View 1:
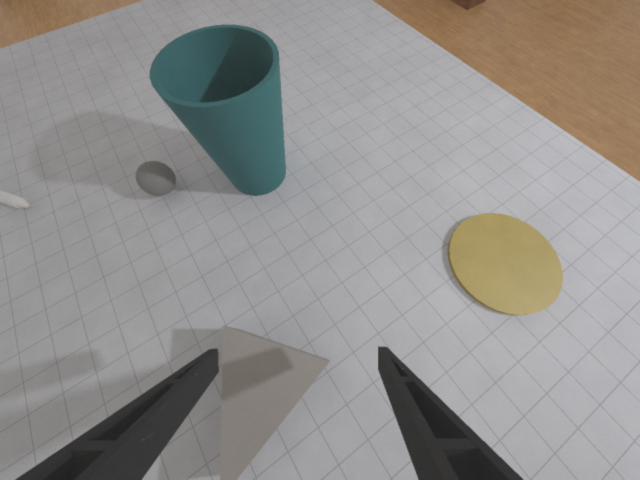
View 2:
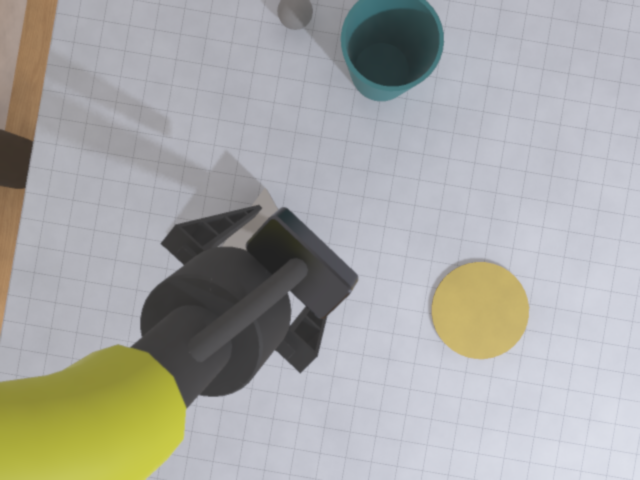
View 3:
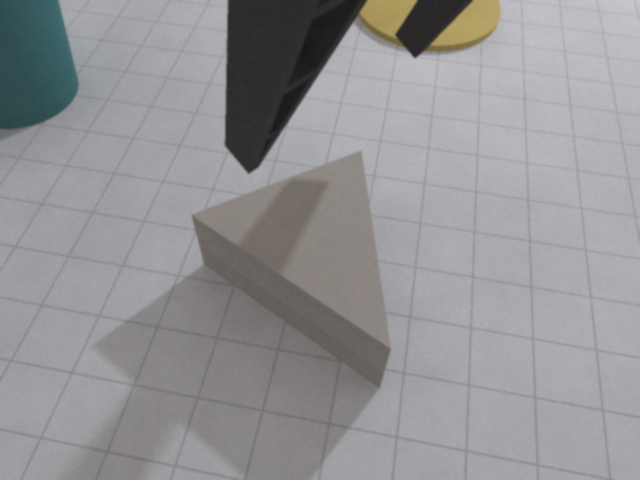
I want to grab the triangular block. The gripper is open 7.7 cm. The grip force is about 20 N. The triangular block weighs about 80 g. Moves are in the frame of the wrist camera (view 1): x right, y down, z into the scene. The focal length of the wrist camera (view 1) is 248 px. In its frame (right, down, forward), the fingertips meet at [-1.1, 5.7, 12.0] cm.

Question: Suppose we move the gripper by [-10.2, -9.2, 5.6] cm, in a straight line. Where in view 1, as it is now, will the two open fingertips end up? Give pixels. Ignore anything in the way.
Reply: [106, 191] and [213, 189]

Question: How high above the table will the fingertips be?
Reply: 5.5 cm

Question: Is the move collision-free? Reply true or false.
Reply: true

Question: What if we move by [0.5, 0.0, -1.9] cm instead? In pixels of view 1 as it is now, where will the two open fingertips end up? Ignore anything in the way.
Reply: [211, 382] and [400, 380]

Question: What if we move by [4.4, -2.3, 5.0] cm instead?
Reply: [312, 291] and [426, 289]
